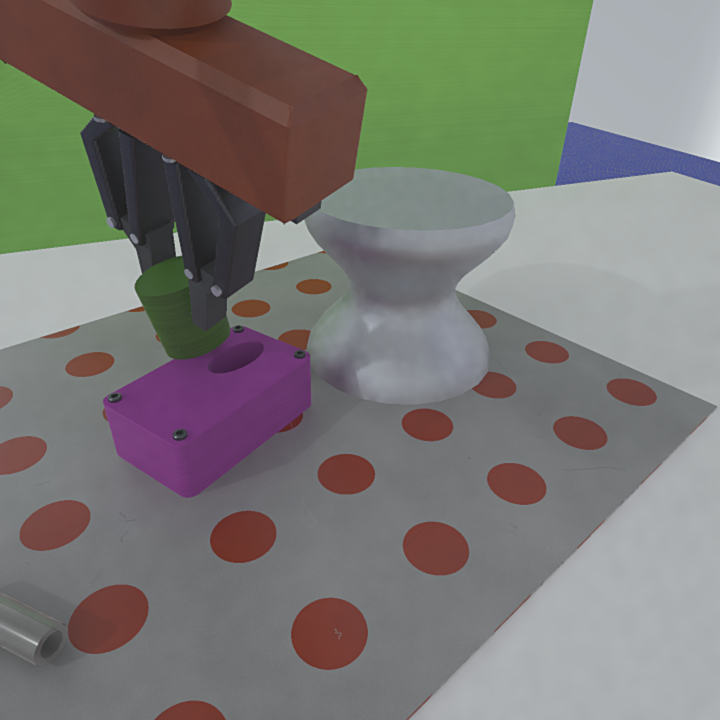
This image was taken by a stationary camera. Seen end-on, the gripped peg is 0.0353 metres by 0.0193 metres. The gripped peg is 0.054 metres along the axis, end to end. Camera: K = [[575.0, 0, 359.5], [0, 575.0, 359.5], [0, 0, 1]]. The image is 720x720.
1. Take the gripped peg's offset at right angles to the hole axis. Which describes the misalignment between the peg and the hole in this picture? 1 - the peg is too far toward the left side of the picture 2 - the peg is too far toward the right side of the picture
1

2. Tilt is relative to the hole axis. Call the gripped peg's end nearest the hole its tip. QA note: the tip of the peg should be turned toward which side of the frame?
Left

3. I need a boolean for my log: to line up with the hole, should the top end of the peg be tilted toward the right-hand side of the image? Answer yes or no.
yes

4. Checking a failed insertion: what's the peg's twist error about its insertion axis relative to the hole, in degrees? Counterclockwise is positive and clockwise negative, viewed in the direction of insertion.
-24.1°

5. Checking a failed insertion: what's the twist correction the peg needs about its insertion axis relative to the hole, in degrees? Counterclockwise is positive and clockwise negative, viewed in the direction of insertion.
24.1°

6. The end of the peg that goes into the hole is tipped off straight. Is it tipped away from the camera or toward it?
away

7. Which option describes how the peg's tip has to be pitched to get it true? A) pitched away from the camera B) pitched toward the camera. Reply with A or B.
B

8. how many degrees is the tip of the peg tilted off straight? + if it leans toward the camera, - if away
-25.6°

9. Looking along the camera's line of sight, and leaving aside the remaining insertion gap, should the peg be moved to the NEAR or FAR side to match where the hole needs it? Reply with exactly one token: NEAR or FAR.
NEAR

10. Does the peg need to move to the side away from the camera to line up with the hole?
No

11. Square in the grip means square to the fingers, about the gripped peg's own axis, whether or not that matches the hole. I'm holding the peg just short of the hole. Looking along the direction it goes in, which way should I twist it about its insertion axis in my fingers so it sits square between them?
Counterclockwise

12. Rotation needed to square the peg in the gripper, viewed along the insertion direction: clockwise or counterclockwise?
Counterclockwise
